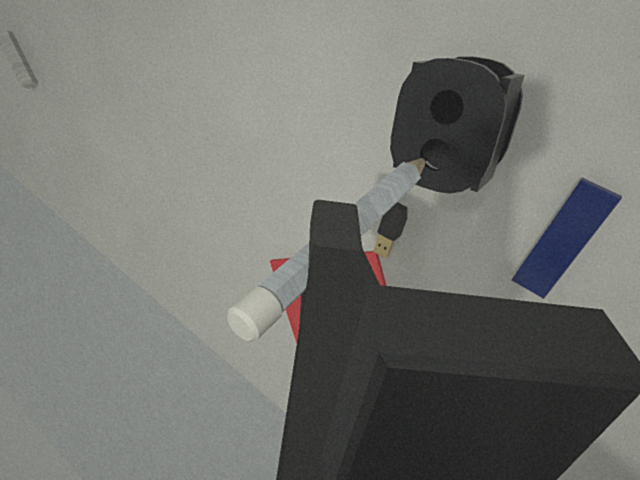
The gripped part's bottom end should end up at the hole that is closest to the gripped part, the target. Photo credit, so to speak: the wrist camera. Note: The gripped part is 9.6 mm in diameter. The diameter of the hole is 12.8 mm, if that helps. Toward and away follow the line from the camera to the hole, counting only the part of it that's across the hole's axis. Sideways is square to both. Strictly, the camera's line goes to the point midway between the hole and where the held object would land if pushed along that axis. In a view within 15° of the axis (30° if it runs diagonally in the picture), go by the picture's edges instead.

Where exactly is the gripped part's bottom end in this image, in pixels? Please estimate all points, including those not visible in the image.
(426, 158)
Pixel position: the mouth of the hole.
(435, 154)
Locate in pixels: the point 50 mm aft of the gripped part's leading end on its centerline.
(358, 219)
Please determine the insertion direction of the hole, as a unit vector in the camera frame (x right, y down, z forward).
[0.54, -0.35, 0.76]
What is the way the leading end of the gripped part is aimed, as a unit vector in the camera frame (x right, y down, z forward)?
[0.57, -0.50, 0.65]
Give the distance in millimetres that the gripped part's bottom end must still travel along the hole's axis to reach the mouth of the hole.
9.0 mm
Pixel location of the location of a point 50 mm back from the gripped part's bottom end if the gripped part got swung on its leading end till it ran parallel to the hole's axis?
(363, 192)
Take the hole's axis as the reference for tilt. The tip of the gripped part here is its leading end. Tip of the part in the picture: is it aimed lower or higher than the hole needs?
higher
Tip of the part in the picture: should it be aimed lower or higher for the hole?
lower
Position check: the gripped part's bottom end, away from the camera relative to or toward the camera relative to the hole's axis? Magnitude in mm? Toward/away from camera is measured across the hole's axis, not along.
Away, 0.1 mm
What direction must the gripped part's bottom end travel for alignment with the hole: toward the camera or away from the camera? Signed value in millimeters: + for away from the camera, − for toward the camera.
-0.1
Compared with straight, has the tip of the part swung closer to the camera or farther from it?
closer
